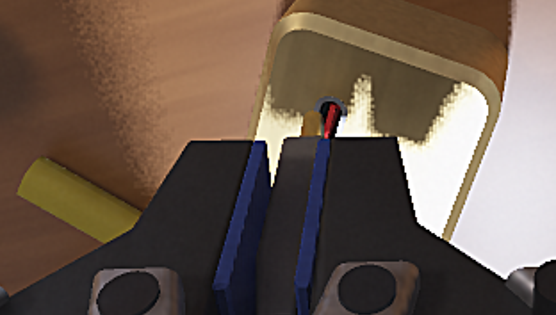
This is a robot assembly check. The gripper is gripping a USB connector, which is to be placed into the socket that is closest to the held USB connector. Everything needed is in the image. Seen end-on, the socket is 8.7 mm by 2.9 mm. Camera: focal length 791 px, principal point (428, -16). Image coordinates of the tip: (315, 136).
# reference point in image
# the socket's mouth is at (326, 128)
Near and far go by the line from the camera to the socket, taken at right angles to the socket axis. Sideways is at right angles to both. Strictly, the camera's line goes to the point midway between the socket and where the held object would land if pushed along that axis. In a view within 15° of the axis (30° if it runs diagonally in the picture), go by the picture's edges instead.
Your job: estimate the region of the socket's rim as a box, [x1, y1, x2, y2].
[310, 100, 341, 155]

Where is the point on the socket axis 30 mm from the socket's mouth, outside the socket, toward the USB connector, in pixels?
(236, 298)

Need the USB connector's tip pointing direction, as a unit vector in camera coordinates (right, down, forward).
[-0.02, -0.43, 0.90]

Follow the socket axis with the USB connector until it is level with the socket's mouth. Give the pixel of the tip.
(320, 126)

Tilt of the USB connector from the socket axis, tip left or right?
Left

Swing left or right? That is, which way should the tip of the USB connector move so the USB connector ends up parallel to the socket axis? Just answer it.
Right

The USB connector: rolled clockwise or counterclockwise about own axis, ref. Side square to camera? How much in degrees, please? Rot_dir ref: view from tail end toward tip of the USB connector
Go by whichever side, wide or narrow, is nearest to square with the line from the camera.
Counterclockwise, 12°

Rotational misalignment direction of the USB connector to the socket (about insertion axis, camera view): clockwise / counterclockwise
counterclockwise

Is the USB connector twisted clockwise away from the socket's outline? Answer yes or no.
No

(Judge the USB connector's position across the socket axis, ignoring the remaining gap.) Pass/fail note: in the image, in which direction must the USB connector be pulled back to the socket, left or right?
Right

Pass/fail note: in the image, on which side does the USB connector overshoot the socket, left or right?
Left
